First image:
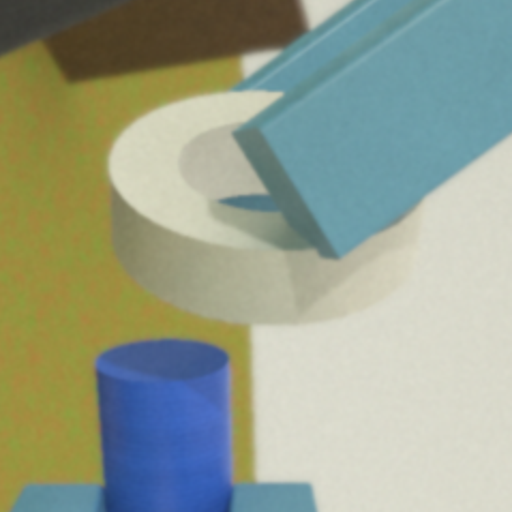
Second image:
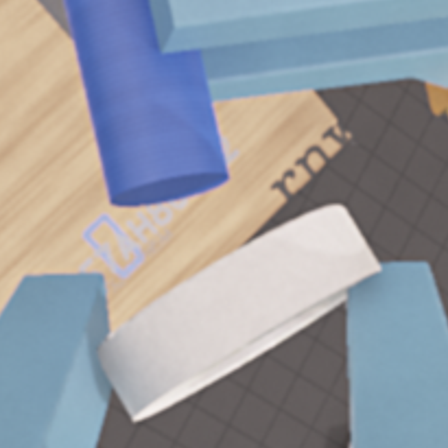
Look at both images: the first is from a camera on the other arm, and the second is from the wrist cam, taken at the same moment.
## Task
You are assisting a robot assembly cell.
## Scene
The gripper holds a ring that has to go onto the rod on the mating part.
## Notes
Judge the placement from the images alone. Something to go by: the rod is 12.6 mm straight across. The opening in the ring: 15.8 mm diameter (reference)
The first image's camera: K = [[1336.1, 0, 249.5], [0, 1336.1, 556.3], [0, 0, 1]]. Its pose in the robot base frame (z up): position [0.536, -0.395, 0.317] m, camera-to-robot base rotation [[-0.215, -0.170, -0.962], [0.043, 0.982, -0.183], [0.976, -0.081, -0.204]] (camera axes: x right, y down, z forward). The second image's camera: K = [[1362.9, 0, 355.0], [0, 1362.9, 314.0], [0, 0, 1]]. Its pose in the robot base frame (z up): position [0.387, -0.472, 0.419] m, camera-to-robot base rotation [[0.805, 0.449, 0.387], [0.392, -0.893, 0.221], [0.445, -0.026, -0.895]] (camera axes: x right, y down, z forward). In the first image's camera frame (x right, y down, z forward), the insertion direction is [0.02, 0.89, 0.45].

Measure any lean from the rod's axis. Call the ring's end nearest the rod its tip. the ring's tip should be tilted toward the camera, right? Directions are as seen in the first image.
yes
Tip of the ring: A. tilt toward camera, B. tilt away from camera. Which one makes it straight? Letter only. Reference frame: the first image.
A
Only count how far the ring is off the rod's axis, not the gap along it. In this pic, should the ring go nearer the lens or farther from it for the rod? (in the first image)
Farther
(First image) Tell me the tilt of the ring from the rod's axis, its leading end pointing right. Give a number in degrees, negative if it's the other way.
-3
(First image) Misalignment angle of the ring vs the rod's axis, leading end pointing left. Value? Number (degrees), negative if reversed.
3
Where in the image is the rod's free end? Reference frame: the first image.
(162, 359)
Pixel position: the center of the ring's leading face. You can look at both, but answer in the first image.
(265, 239)
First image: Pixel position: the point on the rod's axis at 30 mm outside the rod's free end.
(145, 16)
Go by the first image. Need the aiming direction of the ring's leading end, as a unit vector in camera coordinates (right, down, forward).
[-0.04, 0.71, 0.70]
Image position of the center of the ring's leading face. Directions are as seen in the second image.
(219, 279)
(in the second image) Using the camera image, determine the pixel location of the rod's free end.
(170, 190)
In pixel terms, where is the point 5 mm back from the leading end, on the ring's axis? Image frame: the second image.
(246, 324)
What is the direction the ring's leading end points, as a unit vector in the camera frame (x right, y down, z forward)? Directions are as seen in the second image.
[-0.52, -0.85, 0.04]
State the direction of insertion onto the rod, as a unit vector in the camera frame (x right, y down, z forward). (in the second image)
[-0.23, -0.97, 0.08]
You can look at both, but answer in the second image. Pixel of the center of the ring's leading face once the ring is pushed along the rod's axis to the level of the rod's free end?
(193, 165)
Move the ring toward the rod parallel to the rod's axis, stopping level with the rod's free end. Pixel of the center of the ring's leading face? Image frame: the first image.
(266, 360)
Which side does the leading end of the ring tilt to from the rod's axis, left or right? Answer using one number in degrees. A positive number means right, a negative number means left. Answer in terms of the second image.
-18
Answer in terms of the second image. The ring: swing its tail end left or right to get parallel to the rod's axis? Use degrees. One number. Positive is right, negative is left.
-18
